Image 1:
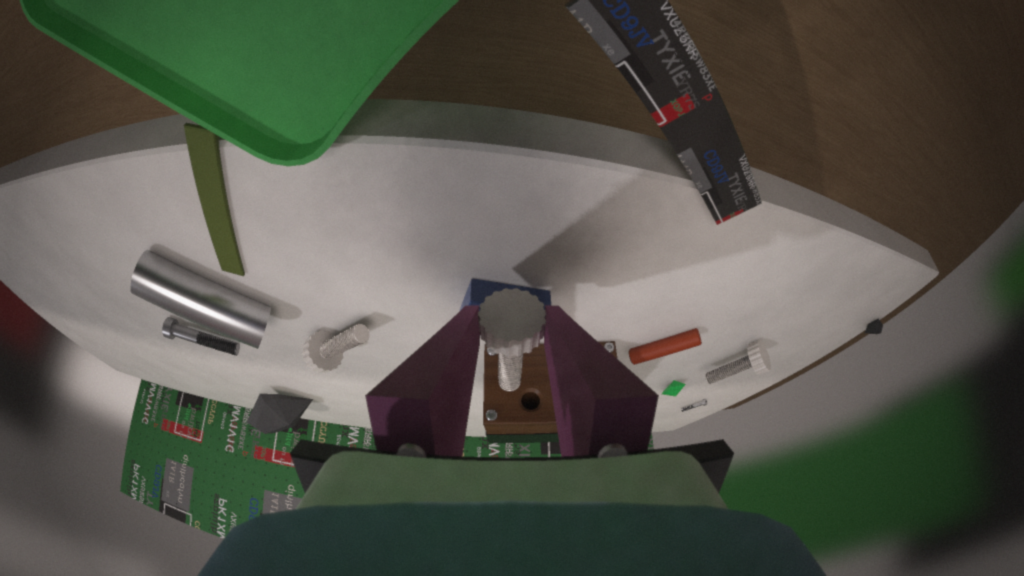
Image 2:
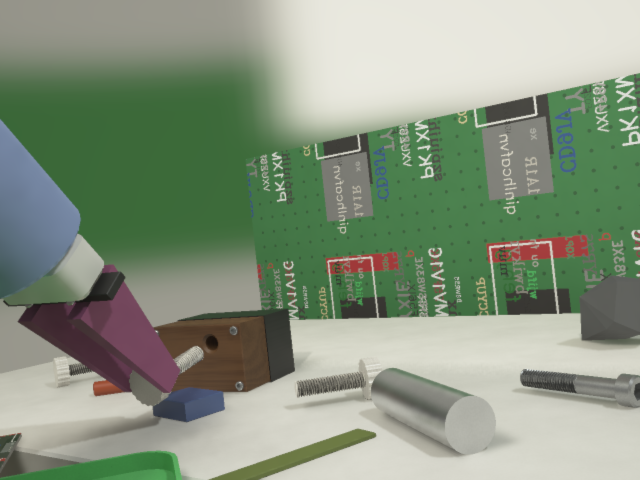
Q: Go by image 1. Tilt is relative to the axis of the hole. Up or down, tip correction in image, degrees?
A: Up 11°
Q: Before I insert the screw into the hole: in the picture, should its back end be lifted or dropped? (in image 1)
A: Dropped
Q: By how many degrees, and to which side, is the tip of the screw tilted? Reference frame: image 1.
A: 2° to the left
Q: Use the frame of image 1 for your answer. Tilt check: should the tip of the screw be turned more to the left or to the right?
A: right
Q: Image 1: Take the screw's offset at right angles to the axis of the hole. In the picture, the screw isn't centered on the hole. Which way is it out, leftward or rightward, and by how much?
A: Leftward, 13.1 mm
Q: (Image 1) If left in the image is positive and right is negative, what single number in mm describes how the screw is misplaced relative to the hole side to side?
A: +13.1 mm
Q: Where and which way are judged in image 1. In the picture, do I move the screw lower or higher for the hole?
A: Move it lower in the picture.
